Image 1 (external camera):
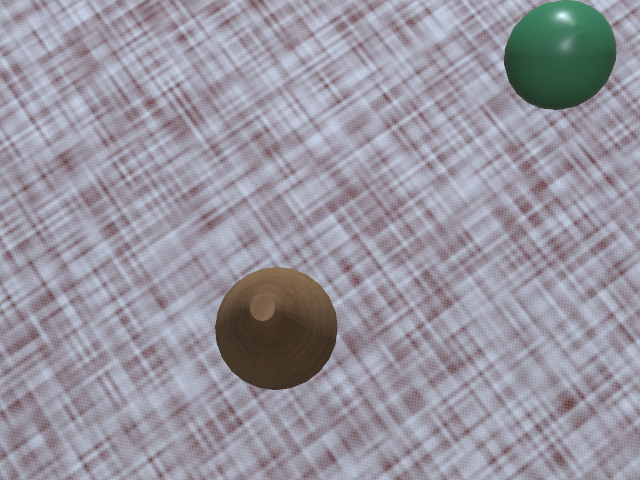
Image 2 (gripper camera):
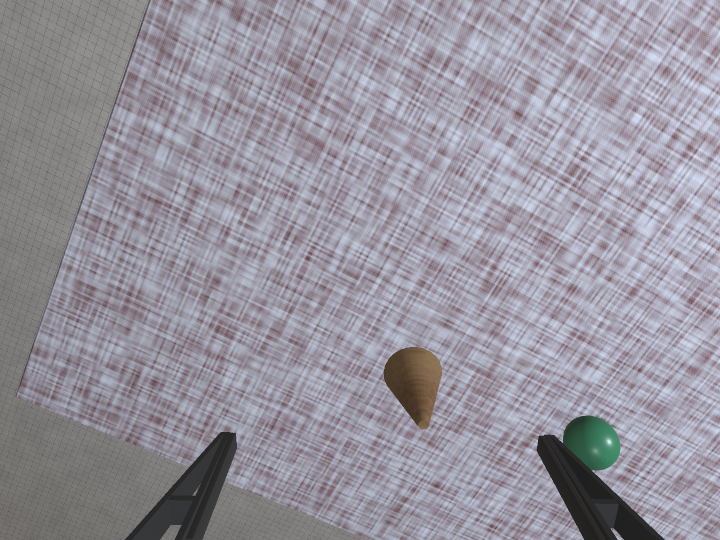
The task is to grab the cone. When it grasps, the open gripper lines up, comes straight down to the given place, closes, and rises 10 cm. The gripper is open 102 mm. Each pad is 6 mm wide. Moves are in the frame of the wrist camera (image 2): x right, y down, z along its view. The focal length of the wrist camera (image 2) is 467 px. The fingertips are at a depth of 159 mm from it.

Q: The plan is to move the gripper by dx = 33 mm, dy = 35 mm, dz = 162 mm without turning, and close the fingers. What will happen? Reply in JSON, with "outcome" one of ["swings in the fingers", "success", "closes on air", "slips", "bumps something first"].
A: {"outcome": "success"}

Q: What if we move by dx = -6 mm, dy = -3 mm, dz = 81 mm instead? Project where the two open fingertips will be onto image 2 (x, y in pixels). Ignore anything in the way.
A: (266, 376) and (465, 377)

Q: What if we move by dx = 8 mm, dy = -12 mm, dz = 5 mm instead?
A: (264, 400) and (555, 403)

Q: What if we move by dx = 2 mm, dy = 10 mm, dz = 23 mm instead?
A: (256, 443) and (519, 446)

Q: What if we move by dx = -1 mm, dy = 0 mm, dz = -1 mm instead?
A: (233, 440) and (534, 443)

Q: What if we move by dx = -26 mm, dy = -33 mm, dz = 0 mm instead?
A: (160, 342) and (460, 344)

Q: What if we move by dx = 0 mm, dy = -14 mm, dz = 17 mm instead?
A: (249, 386) and (519, 389)

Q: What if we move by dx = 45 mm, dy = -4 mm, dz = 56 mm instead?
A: (366, 387) and (588, 389)

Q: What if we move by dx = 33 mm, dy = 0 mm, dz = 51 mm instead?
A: (339, 398) and (566, 400)
